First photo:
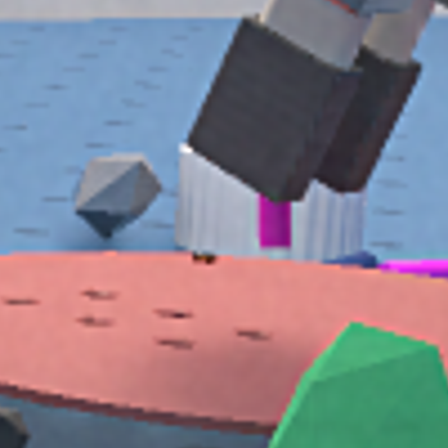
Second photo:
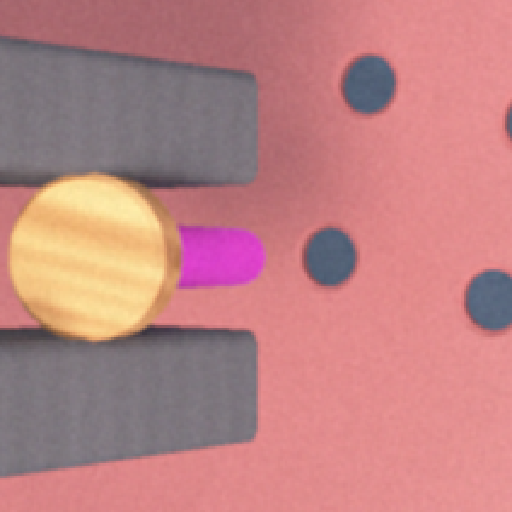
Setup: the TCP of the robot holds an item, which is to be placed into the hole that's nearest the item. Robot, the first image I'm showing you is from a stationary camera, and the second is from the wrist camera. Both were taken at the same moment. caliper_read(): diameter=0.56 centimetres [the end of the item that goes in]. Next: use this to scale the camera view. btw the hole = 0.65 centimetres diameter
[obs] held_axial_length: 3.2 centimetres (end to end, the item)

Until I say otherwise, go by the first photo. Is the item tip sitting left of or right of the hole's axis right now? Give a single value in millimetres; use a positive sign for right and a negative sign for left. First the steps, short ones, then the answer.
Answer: Tip at [275, 248], hole at [253, 333]
Gap along the axis ≈ 15.2 mm
Pushed straight in, it lands at [267, 335]
Its miss has a component of 13.8 px right
Scale that way ≈ 5.89 px/mm
Offset = 13.8 / 5.89 = 2.3 mm
Answer: 2.3
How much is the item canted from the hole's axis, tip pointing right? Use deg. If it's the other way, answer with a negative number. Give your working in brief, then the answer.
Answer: Tip at [275, 248]
10 mm back along its center line: [274, 189]
If it were straight, that would be at [280, 189]
The difference has a component of 6.5 px left
At about 5.95 px/mm, that's 6.5 / 5.95 = 1.1 mm
Its back end leans asin(1.1 / 10) = 6° that way, so its tip points right
Answer: 6
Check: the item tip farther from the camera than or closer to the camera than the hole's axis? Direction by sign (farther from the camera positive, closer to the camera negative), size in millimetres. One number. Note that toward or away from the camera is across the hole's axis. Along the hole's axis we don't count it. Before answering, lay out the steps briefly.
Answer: The first photo: tip at [275, 248], hole at [253, 333]
The second photo: tip at [237, 257], hole at [326, 256]
Let g be the gap along the axis, d the offset away from the first photo's camera, and s the offset to the right in the first photo
s ≈ 2.3 mm
In the first photo it looks 14.8 mm out along the axis: 0.98 g + 0.18 d = 14.8
In the second photo it looks 0.2 mm across the axis (down is positive): 0.87 d + 0.5 s = 0.2
Solving: g = 15.3 mm, d = -1.1 mm
Answer: -1.1
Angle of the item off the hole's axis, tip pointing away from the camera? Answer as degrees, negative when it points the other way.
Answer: -4
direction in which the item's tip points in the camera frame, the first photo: [0.04, 0.99, 0.13]
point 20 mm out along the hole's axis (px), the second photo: [239, 255]
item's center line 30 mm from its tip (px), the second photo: [97, 256]
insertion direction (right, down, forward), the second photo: [0.27, 0.01, 0.96]
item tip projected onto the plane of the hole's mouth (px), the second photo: [303, 257]
